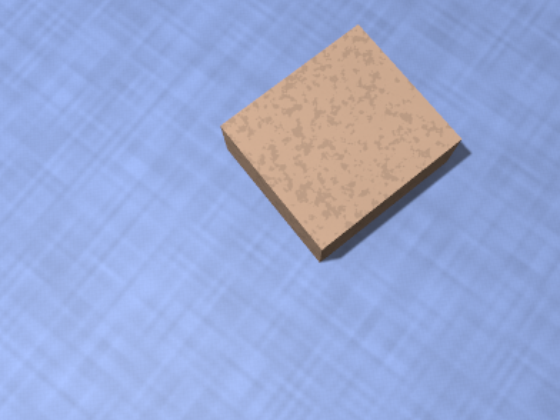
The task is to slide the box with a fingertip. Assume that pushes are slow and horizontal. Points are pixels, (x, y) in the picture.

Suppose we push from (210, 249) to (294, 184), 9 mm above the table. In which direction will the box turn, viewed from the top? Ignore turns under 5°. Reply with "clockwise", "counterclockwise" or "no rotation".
no rotation

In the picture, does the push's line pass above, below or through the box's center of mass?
Through it

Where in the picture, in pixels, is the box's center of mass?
(338, 144)

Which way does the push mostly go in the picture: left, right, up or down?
right
